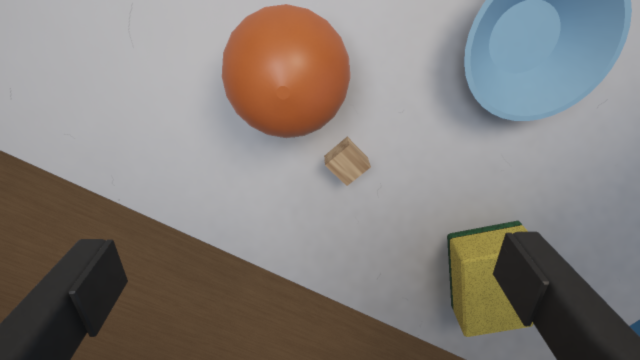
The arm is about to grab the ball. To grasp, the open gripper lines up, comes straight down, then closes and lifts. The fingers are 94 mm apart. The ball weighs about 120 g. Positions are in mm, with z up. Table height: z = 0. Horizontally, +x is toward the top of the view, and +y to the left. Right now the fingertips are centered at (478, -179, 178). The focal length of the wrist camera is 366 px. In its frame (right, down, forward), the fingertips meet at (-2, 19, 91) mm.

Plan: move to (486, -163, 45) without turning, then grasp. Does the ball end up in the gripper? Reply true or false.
true

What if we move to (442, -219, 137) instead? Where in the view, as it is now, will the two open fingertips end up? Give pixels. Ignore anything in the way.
(294, 256) and (528, 252)

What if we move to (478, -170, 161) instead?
(118, 219) and (442, 214)

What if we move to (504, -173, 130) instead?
(149, 97) and (436, 94)

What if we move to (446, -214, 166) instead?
(276, 309) and (565, 302)
